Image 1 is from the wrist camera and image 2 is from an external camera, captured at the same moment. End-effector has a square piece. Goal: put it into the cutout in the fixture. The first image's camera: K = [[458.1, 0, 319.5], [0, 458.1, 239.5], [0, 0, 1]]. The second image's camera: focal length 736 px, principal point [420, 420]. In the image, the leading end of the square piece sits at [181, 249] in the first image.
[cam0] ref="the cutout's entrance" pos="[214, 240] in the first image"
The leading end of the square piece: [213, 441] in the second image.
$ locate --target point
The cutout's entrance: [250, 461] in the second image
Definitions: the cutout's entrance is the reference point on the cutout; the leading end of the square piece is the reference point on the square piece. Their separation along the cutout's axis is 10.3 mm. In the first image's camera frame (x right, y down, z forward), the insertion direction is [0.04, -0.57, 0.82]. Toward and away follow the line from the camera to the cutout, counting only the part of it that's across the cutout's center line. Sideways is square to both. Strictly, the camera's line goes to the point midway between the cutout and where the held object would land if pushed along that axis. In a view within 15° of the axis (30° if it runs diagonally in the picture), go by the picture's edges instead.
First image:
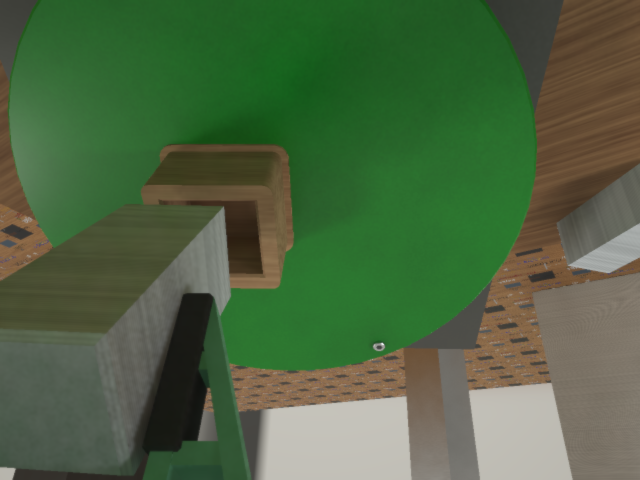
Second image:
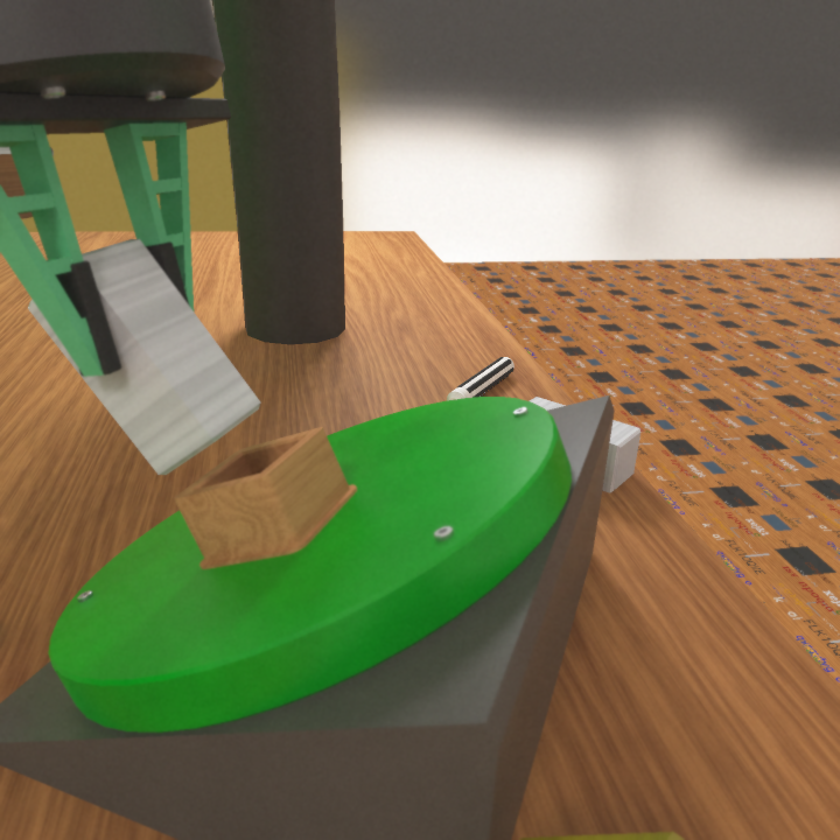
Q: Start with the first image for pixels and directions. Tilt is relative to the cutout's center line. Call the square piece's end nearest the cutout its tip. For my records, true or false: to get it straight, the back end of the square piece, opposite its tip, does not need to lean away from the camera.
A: False
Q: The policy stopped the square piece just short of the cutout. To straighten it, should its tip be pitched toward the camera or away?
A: Its tip should be pitched toward the camera.
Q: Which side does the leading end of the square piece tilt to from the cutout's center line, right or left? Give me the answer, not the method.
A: Right
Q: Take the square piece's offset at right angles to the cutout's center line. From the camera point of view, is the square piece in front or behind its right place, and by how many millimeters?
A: In front, 1 mm
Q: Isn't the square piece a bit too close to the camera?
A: Yes
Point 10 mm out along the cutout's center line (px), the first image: [205, 262]
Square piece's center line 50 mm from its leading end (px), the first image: [67, 371]
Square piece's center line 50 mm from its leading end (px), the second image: [102, 296]
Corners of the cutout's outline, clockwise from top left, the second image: [193, 489], [242, 452], [304, 435], [259, 472]
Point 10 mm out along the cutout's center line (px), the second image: [235, 431]
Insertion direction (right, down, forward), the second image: [0.36, 0.90, 0.25]
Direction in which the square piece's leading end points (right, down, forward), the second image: [0.57, 0.81, 0.16]
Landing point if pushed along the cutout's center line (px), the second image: [228, 472]
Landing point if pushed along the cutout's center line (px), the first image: [192, 227]
